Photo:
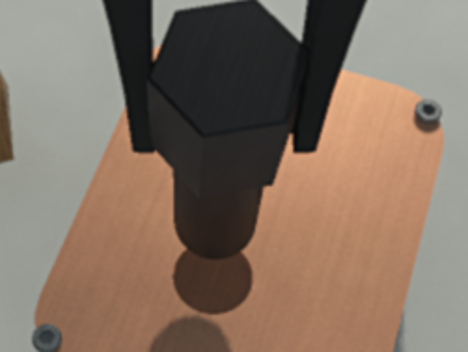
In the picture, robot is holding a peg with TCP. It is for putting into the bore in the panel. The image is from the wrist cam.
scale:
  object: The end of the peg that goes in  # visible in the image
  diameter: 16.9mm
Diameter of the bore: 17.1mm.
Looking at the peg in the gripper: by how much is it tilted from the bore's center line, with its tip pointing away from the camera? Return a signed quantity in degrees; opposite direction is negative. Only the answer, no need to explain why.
+7
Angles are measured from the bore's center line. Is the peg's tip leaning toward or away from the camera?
It's leaning away from the camera.
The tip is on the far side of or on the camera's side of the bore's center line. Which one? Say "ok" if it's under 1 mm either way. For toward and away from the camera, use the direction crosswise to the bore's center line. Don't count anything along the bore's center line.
Far side
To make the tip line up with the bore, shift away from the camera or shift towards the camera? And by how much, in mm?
Towards, 6.0 mm
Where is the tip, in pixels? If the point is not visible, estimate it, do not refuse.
(214, 222)
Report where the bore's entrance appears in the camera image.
(212, 276)
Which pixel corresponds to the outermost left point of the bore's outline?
(172, 273)
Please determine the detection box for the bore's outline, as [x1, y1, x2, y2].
[172, 240, 252, 314]
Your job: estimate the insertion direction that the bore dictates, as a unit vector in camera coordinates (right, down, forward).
[0.00, 0.54, 0.84]
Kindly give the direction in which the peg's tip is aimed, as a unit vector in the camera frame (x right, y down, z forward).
[0.00, 0.43, 0.90]
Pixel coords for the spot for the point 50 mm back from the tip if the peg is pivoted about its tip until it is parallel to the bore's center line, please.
(224, 88)
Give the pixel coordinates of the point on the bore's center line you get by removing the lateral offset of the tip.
(214, 249)
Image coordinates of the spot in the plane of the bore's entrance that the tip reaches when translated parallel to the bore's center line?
(212, 250)
